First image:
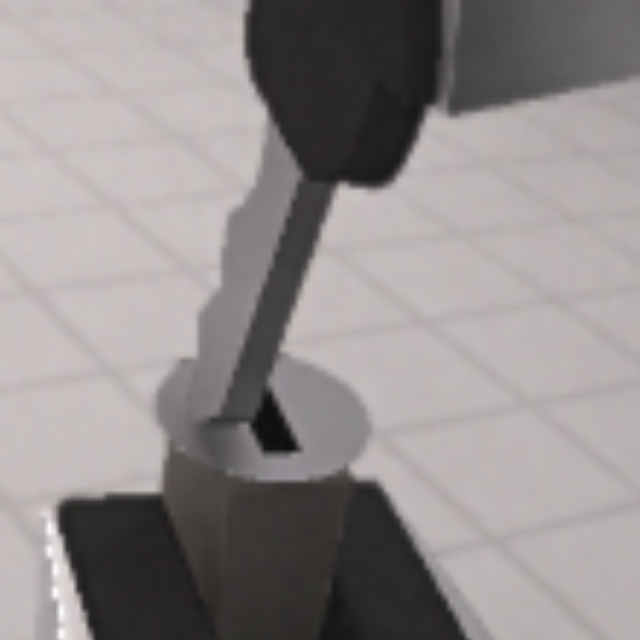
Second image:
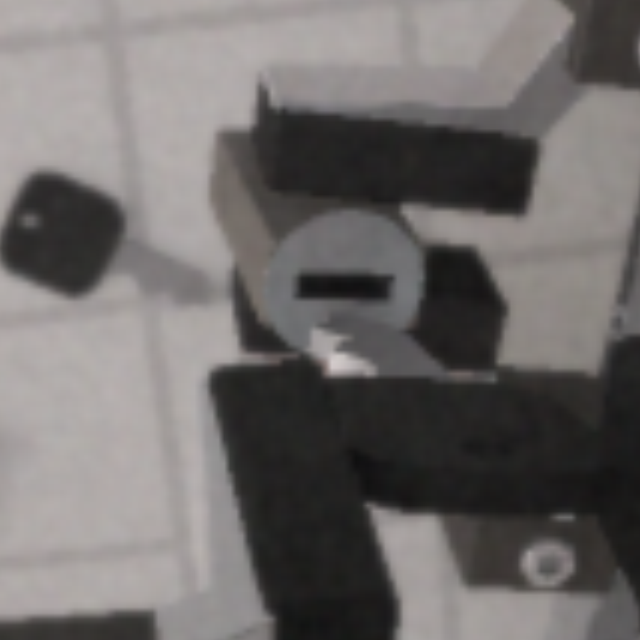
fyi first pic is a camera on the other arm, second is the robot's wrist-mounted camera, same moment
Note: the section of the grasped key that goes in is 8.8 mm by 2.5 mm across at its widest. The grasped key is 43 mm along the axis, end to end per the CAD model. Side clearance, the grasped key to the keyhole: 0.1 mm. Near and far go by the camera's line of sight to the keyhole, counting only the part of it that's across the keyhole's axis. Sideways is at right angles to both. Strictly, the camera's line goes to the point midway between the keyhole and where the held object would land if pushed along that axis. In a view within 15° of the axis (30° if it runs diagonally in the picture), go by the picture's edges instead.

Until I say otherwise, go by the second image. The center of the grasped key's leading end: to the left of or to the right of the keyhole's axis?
left
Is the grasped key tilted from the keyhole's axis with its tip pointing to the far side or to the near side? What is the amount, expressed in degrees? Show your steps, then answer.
Tip at [339, 327]
30 mm back along its center line: [443, 433]
If it were straight, that would be at [423, 491]
The difference has a component of 39.1 px to the near side
At about 10.87 px/mm, that's 39.1 / 10.87 = 3.6 mm
Its tail end leans asin(3.6 / 30) = 7° that way, so its tip points to the far side
Answer: far side, 7 degrees
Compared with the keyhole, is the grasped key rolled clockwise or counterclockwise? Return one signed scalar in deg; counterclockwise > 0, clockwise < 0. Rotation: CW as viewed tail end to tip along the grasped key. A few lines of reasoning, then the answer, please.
Across its tip, its midline runs from [337, 340] to [341, 314]
Matched to the keyhole, that would run from [338, 340] to [340, 314]
So it's rolled about 2° clockwise
Answer: -2
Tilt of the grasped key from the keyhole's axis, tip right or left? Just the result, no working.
left
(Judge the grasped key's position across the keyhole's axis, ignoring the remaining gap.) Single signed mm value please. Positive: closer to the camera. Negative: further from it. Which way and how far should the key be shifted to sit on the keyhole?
3.3
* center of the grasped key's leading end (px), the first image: [207, 412]
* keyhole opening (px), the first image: [263, 413]
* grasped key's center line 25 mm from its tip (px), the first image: [320, 75]
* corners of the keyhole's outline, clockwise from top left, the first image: [225, 375], [263, 373], [302, 453], [263, 456]
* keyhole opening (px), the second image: [344, 286]
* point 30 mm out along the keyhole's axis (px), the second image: [431, 444]
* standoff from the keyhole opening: 0.4 mm
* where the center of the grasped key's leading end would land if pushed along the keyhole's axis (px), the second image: [338, 325]
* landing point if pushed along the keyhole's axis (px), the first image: [207, 417]
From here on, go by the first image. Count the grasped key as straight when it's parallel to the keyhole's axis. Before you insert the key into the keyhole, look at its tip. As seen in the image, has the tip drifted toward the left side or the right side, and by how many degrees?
The left side, 9 degrees
